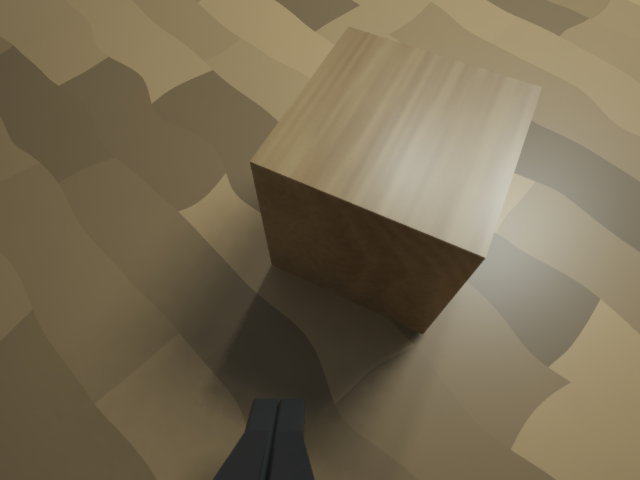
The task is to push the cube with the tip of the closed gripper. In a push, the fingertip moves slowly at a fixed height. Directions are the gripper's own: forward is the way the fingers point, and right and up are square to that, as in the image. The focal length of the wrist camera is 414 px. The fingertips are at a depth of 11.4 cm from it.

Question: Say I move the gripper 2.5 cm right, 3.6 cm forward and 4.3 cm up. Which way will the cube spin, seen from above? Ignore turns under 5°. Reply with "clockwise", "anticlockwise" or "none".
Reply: none

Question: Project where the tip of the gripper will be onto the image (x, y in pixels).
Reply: (362, 234)

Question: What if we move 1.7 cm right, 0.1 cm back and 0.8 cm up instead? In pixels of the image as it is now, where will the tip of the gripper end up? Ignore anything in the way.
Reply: (340, 387)

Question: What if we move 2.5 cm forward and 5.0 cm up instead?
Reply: (286, 220)

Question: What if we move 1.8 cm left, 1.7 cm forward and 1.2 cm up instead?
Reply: (227, 343)

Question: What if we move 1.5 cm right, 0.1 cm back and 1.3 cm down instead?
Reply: (330, 456)

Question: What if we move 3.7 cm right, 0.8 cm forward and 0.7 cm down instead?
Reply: (407, 418)
